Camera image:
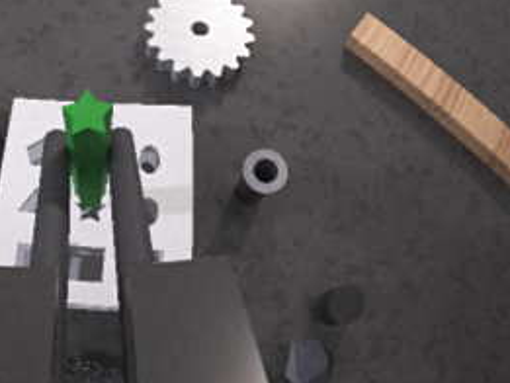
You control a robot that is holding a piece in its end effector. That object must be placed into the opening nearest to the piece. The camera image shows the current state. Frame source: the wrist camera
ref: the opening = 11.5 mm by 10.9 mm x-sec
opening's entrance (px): [90, 208]
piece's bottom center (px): [90, 199]
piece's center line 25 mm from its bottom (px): [89, 179]
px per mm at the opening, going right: 2.8
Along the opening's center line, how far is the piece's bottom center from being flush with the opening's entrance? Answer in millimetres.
Hard to tell from nearly end-on: probably 0 to 18 mm. A look from the side would help.
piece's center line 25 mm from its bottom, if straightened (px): [87, 176]
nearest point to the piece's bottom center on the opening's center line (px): [89, 201]
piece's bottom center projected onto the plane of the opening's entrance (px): [91, 206]
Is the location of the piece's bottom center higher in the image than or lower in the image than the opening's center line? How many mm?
0.8 mm higher
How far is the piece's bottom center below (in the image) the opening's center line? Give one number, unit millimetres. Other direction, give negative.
-0.8
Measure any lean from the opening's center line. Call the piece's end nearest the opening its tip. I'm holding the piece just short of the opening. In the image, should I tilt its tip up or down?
Down
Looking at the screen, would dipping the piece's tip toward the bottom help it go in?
Yes
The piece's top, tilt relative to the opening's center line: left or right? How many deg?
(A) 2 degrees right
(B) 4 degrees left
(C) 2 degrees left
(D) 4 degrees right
A
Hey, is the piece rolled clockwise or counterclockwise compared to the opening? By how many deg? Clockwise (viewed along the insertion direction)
6 degrees counterclockwise
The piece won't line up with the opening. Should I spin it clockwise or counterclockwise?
Spin it 6° clockwise.
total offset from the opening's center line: 0.8 mm
